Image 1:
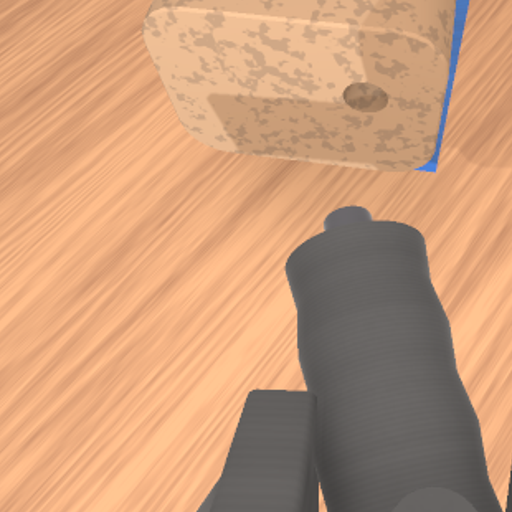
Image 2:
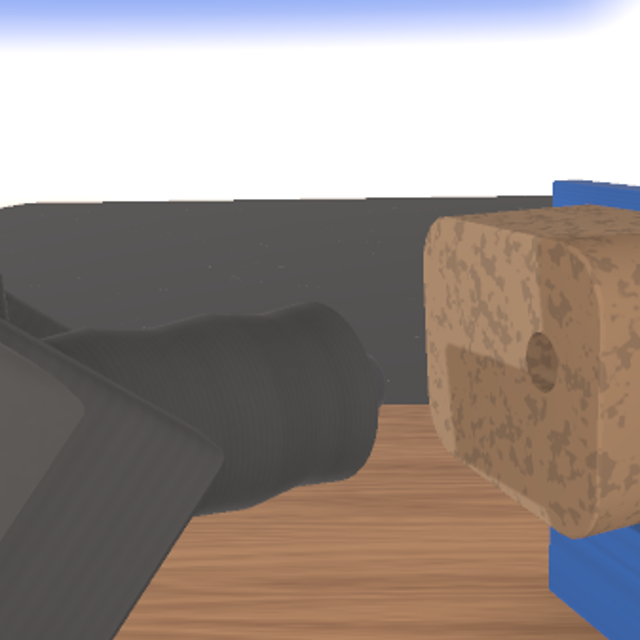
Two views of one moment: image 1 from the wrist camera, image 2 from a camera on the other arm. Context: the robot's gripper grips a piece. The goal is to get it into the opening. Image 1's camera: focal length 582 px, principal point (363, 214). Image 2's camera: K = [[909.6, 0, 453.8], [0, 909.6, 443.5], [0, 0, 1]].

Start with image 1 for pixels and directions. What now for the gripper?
Swing the piece's rear end 19 degrees left and 7 degrees away from the camera, pivoting on its tip. Move the piece 0.6 mm left and 1.3 mm away from the camera. Then guide it straight in.
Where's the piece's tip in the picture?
(347, 219)
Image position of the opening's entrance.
(365, 98)
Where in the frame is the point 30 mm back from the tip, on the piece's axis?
(396, 440)
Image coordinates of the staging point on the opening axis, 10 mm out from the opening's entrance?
(356, 148)
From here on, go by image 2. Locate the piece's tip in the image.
(365, 382)
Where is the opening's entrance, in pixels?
(541, 362)
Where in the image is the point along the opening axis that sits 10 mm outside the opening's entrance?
(467, 374)
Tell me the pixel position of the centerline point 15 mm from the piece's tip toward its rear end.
(249, 407)
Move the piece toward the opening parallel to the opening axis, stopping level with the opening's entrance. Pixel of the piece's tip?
(544, 353)
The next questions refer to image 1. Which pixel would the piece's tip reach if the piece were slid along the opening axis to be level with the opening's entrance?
(369, 93)
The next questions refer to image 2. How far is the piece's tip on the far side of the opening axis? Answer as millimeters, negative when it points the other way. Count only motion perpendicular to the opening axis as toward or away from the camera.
-1.1
